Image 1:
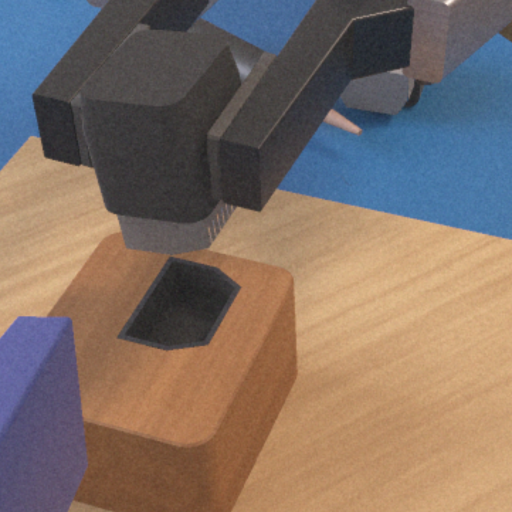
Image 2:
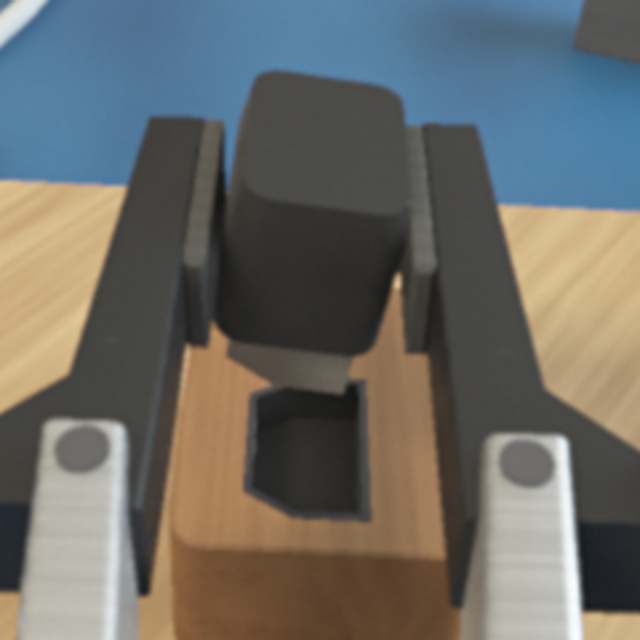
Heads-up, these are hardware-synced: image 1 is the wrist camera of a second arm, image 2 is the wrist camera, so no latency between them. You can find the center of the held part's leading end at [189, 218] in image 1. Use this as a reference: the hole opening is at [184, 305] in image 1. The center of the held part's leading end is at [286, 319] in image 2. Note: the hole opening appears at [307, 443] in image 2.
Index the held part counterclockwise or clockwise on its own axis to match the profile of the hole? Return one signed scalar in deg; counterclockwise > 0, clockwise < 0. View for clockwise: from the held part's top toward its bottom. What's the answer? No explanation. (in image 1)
0
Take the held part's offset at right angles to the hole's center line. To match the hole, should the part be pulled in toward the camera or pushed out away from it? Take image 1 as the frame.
Pushed out
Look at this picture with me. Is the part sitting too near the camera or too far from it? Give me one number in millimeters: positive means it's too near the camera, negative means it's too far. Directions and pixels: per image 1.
+2 mm
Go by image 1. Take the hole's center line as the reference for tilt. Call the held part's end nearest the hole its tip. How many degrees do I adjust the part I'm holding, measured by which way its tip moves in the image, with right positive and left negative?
-5°
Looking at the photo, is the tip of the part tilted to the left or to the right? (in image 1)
To the right.
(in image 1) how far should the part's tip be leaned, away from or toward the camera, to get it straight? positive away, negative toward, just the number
+5°
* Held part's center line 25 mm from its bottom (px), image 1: [161, 93]
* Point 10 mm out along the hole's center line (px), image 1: [179, 267]
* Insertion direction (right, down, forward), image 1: [-0.01, 0.68, 0.73]
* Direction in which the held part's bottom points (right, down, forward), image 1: [0.08, 0.73, 0.68]
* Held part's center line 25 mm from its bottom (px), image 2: [320, 171]
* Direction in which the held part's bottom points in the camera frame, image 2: [-0.16, 0.76, 0.63]
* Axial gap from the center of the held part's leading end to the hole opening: 23 mm
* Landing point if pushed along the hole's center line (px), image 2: [279, 438]
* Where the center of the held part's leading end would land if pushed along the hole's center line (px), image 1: [201, 312]
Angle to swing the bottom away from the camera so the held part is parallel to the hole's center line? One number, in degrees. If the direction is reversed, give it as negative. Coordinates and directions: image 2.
-2
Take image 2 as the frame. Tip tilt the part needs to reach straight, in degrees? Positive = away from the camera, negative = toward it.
-2°
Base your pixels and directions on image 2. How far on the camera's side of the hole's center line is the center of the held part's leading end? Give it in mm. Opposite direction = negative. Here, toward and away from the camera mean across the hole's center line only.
-1
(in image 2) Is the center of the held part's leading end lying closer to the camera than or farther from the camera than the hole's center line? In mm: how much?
Farther, 1 mm
